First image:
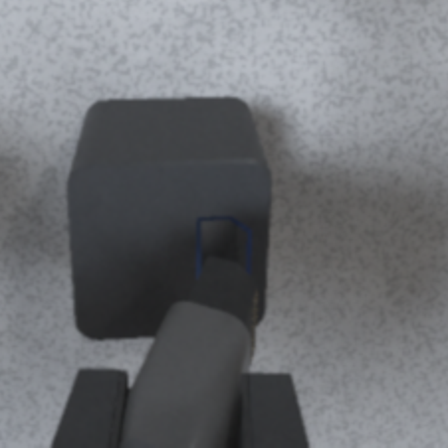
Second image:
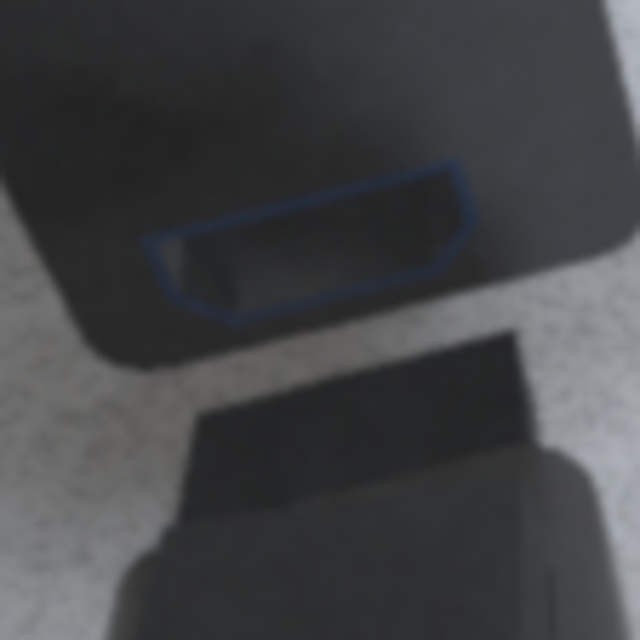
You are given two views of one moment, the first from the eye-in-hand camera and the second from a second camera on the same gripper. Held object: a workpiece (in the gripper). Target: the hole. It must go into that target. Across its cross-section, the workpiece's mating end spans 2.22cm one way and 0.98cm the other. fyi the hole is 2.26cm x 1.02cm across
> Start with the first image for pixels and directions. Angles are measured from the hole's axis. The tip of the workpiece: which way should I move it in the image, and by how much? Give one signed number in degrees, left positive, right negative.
23°
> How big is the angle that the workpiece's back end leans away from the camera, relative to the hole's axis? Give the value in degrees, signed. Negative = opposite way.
-4
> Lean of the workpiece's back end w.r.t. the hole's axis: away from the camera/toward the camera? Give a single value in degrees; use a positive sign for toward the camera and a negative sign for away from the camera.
4
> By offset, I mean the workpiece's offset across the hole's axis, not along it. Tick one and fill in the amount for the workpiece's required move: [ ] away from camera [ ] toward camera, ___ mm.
Away from camera, 3.1 mm
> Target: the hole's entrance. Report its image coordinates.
(223, 263)
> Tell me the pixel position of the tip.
(232, 309)
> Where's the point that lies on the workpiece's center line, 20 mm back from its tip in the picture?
(197, 407)
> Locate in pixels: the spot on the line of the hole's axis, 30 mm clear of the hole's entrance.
(243, 397)
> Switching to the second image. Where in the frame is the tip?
(373, 433)
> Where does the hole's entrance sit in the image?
(320, 248)
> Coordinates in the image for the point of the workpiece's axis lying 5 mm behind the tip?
(373, 485)
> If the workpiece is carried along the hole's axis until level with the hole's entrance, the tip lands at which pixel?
(359, 237)
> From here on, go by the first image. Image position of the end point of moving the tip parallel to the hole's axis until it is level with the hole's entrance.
(223, 251)
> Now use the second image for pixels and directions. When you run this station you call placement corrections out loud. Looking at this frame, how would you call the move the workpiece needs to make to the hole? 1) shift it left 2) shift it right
1
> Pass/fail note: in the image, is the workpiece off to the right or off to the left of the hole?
Off to the right
